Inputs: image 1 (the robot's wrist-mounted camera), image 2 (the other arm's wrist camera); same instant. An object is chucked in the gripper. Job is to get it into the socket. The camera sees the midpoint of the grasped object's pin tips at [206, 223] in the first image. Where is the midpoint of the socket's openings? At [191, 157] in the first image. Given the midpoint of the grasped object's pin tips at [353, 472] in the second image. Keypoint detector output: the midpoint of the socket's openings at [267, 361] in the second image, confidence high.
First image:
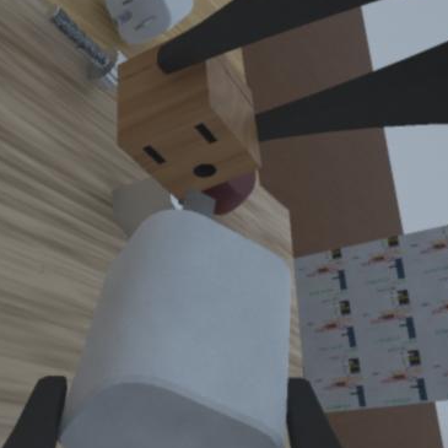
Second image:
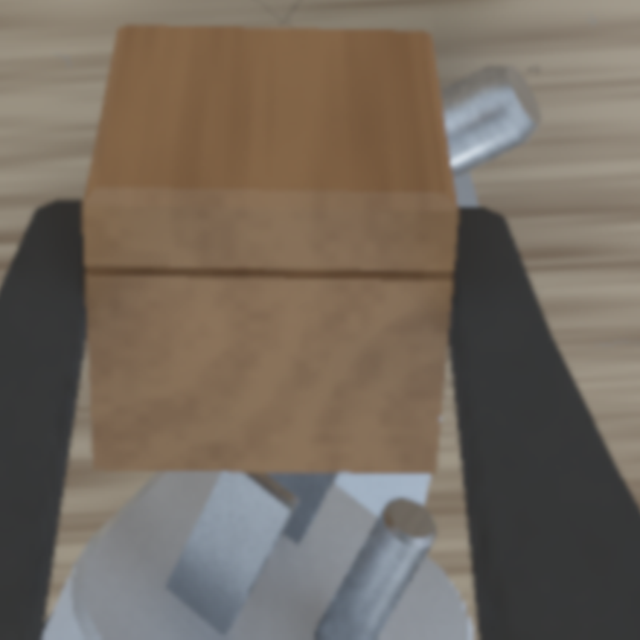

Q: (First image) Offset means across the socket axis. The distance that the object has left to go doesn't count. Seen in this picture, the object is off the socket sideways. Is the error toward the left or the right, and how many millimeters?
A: Toward the right, 2 mm
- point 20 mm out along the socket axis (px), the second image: [263, 547]
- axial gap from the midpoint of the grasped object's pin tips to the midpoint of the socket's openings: 13 mm
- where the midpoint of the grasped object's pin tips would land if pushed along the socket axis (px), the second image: [360, 351]
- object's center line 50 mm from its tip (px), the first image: [170, 425]
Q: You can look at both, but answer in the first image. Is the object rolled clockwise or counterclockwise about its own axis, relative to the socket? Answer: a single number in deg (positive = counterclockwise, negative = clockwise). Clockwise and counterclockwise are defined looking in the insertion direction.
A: 31
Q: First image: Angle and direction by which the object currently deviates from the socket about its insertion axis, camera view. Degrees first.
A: 31° counterclockwise
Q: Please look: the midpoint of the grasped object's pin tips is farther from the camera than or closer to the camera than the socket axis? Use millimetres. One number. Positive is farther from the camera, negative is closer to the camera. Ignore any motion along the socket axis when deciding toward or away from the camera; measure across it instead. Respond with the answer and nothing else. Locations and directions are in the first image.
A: 7
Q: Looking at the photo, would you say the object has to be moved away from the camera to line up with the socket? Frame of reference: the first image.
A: No
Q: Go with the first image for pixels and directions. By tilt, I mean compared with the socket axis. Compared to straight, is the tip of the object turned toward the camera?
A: No
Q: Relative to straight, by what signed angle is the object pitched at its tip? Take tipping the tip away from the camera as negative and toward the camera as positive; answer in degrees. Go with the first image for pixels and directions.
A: -17°
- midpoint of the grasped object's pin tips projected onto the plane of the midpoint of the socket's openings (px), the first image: [202, 175]
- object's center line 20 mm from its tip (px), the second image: [269, 627]
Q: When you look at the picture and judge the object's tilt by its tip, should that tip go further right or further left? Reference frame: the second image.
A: The tip should go further left.
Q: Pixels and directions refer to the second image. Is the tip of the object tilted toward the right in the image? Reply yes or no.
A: yes
